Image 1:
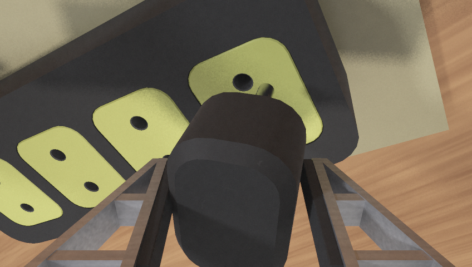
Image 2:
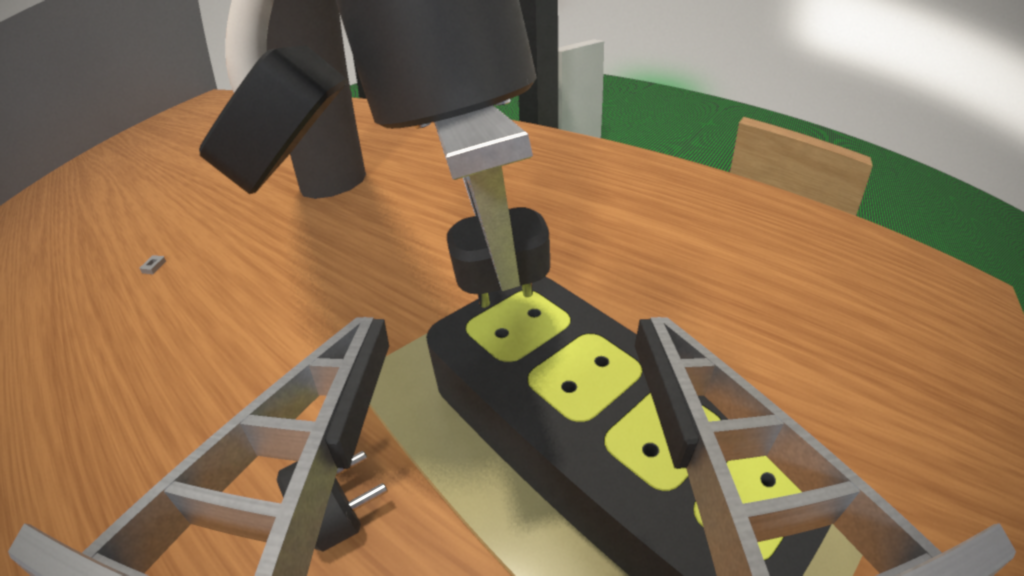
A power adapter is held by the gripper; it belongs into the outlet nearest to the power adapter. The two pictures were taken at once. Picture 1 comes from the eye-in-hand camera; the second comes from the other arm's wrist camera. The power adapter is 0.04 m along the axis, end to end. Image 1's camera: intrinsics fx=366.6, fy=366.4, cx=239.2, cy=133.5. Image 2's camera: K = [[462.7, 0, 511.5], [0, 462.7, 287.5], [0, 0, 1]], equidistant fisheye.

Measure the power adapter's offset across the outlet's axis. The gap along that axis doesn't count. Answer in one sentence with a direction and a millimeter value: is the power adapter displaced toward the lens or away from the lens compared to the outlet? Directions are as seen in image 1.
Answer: It is displaced 4.4 mm toward the lens.
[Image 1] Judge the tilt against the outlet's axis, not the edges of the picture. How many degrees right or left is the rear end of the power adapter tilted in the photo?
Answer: 7° left.
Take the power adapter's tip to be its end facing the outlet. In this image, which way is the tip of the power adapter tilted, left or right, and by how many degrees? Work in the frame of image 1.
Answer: Right, 7 degrees
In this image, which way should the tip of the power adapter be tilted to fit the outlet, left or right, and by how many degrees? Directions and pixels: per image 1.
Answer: Left, 7 degrees
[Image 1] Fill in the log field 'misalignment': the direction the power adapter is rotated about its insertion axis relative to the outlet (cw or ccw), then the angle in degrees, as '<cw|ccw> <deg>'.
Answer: cw 28
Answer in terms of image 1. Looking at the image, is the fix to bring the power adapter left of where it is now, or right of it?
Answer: The fix is to bring it left.
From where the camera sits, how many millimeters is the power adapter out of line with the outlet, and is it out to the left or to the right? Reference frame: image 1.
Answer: 2.8 mm, to the right
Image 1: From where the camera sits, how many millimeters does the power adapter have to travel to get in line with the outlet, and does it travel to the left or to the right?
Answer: 2.8 mm, to the left
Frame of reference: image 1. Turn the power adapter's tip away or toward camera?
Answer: toward
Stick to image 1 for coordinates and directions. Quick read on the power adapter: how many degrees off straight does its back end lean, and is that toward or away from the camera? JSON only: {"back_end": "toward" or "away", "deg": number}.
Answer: {"back_end": "toward", "deg": 4}
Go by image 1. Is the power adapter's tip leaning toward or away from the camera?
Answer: It's leaning away from the camera.
